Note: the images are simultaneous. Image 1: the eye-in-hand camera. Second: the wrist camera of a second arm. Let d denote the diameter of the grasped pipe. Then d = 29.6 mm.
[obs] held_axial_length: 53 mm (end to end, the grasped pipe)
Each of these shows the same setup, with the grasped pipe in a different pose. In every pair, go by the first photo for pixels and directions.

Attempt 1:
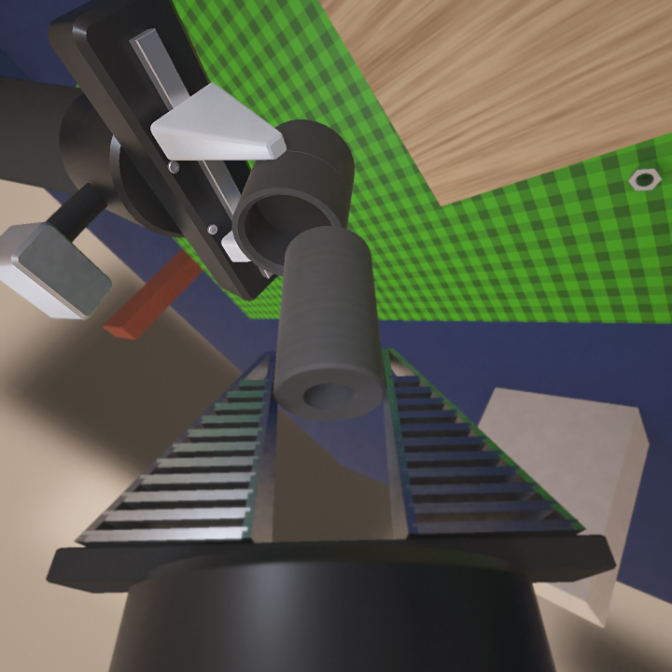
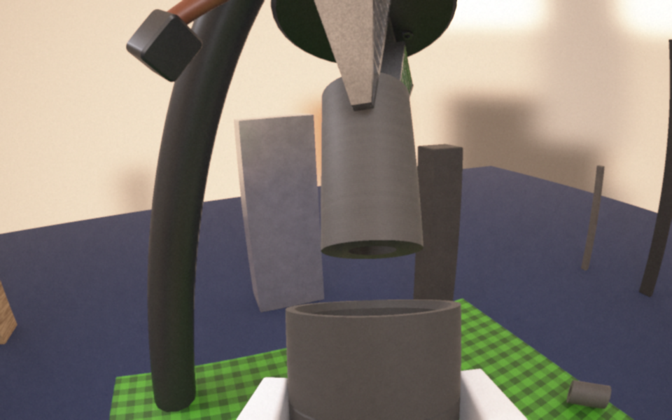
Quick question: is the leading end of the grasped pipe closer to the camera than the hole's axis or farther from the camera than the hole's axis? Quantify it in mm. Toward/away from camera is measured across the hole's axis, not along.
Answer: Closer, 6.9 mm
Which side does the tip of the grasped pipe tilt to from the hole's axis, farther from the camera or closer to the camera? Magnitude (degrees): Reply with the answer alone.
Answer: Farther, 3 degrees
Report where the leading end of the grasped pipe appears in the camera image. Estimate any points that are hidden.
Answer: (328, 261)
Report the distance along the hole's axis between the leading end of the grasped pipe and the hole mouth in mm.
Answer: 14.6 mm

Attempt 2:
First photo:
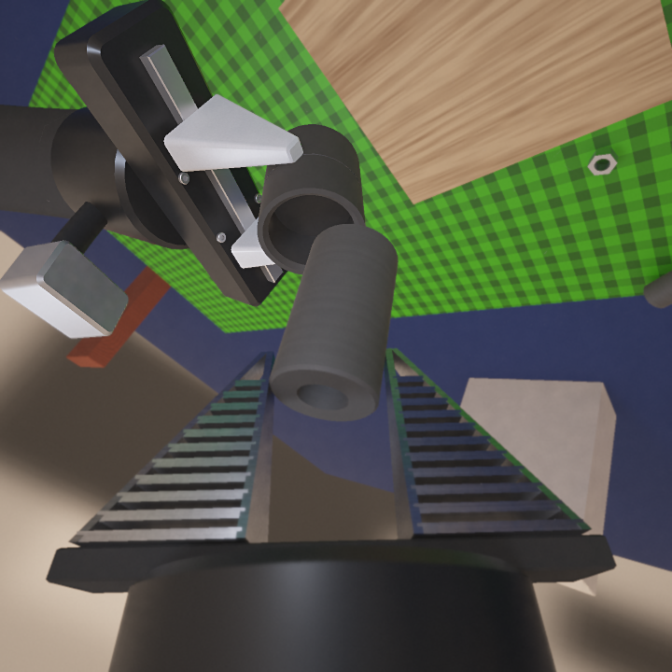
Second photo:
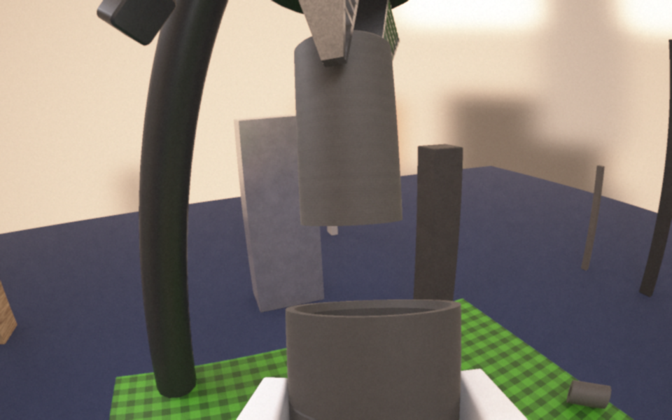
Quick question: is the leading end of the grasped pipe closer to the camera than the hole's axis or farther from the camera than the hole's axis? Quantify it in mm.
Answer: Closer, 8.8 mm
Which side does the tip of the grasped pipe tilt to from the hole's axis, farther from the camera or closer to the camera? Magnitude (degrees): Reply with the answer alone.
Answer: Closer, 2 degrees
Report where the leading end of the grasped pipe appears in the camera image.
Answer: (354, 259)
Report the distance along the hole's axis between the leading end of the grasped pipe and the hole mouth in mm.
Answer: 23.3 mm
